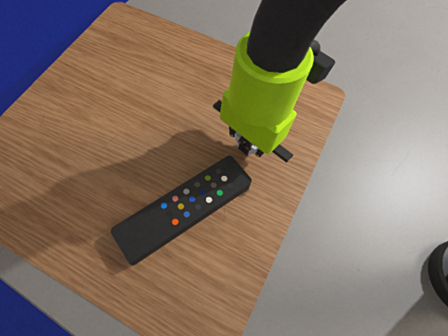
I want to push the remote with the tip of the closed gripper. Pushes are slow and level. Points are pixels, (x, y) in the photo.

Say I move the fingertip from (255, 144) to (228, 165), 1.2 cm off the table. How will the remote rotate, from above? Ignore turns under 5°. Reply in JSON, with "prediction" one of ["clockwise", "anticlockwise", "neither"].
{"prediction": "neither"}
